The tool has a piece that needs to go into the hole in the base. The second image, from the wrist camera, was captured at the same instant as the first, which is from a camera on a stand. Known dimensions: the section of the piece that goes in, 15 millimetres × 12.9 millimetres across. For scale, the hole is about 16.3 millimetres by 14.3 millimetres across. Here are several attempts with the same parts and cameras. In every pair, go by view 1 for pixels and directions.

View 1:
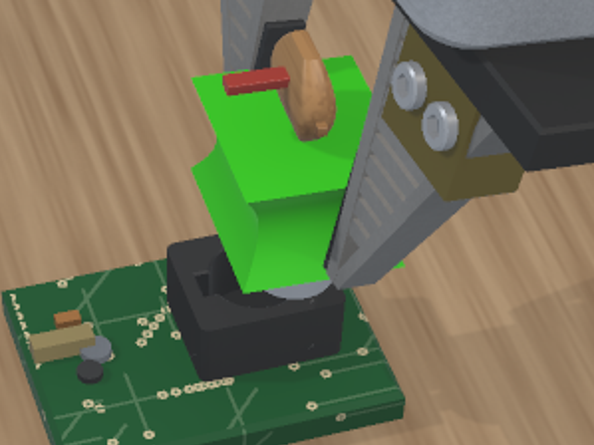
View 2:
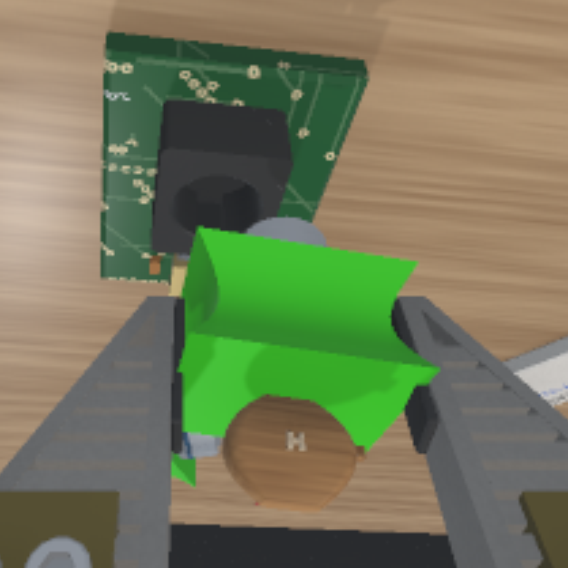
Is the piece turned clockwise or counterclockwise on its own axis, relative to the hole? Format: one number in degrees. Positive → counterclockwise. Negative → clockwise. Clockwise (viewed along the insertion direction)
-2.2

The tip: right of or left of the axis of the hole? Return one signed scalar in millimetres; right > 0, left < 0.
6

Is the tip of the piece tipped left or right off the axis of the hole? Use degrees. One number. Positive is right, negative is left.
0.4

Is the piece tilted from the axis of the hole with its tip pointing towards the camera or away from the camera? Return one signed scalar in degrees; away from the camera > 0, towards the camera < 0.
-4.0

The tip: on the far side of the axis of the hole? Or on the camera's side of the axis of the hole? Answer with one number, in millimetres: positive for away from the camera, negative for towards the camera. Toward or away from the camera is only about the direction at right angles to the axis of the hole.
-8

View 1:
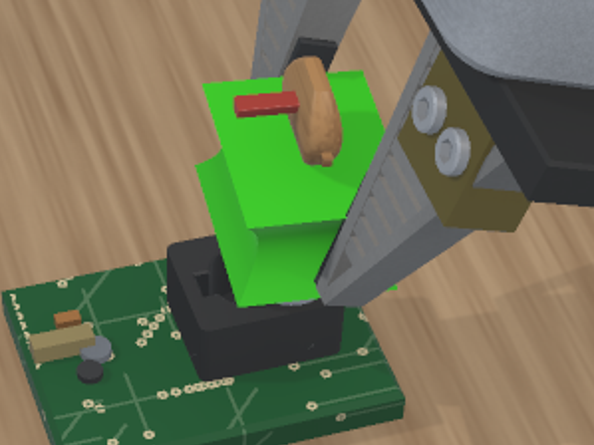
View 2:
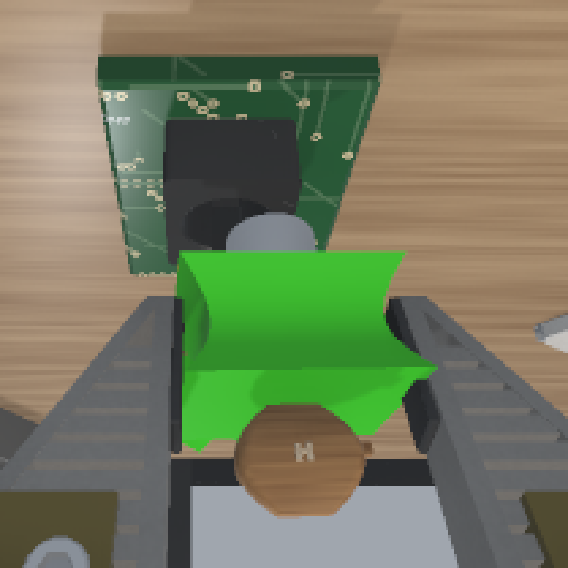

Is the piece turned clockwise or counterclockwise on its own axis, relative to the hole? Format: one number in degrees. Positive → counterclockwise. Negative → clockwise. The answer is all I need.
-4.7

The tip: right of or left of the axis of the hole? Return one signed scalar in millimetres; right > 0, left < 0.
5

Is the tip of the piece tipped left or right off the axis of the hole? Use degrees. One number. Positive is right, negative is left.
-3.3

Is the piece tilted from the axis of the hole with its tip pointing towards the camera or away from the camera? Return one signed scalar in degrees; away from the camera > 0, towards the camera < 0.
1.9

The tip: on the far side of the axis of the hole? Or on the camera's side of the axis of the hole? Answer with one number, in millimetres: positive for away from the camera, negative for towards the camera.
-4

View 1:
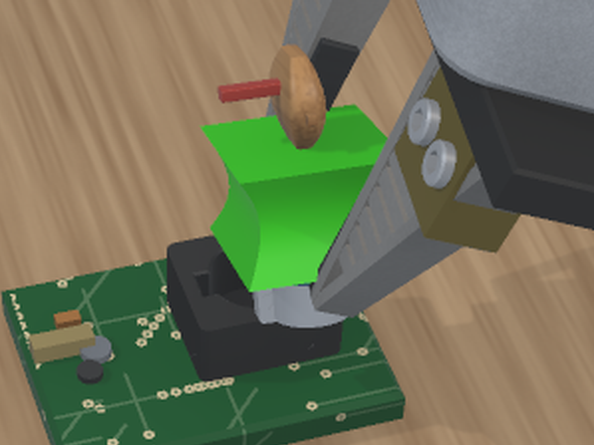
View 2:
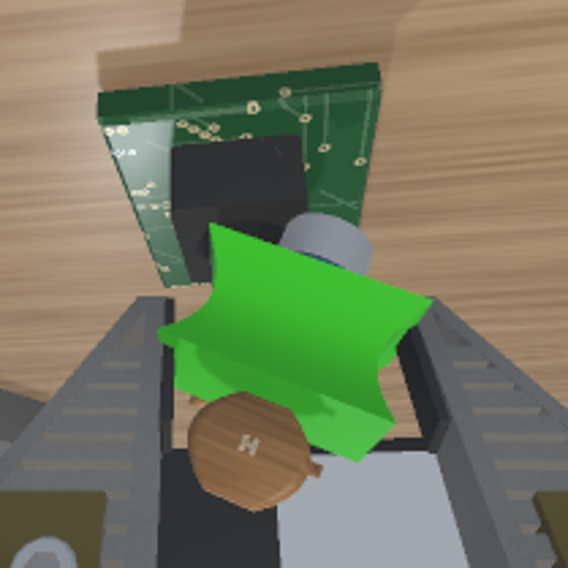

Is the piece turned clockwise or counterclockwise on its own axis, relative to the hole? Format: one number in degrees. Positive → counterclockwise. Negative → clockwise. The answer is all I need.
-5.1

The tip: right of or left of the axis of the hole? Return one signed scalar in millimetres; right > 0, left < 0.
9

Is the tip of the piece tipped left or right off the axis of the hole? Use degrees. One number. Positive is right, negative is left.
7.9

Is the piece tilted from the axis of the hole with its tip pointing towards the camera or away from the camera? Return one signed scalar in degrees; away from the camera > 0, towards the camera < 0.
-23.3

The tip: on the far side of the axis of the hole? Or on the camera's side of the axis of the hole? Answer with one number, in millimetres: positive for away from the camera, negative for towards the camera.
-10

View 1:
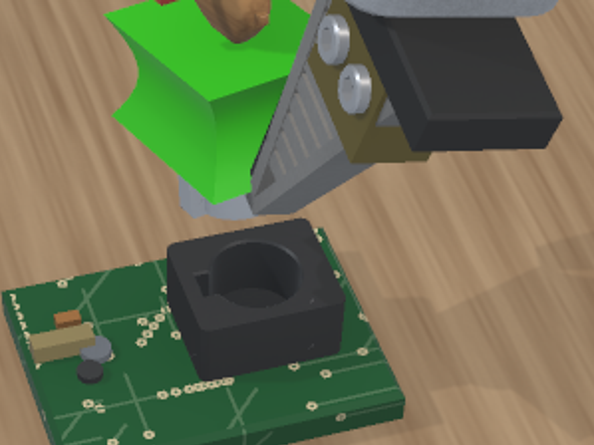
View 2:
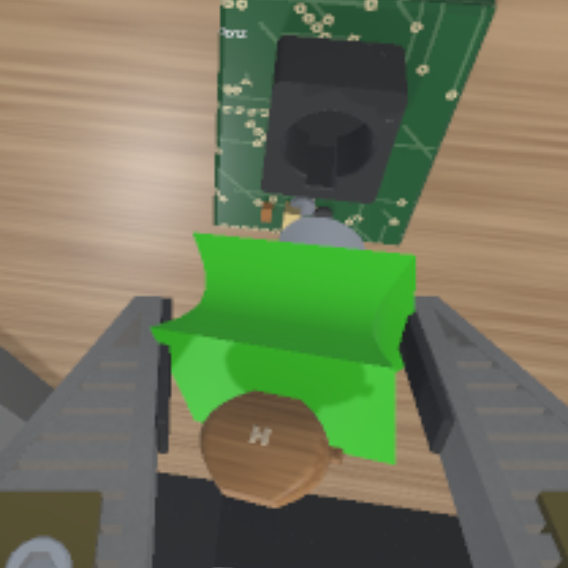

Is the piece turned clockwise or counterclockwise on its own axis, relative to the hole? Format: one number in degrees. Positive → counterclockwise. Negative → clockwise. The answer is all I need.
13.9

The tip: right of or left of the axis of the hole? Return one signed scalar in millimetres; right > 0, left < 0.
-4

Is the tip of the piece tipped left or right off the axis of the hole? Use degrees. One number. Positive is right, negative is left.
3.6

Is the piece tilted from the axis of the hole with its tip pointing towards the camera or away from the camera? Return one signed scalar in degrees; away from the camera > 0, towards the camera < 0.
-10.4

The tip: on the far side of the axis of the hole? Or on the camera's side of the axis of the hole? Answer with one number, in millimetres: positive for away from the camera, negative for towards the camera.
-2

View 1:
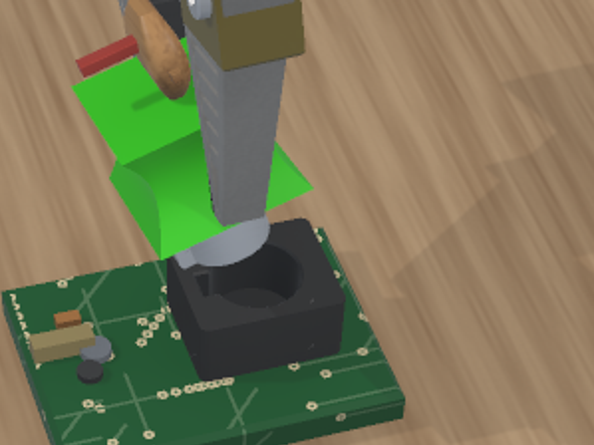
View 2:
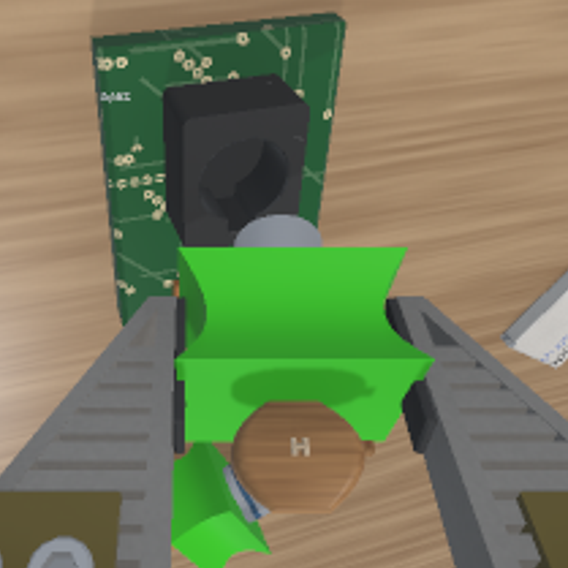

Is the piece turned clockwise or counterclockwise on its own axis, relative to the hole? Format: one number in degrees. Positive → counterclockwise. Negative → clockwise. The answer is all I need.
2.3

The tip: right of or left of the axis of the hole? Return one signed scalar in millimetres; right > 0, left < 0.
-4

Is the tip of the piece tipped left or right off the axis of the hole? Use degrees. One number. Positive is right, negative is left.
20.0

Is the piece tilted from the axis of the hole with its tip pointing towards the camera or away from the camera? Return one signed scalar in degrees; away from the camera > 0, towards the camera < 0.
-11.1

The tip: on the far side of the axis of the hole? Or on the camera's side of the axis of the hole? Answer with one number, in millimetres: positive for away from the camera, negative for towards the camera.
-3
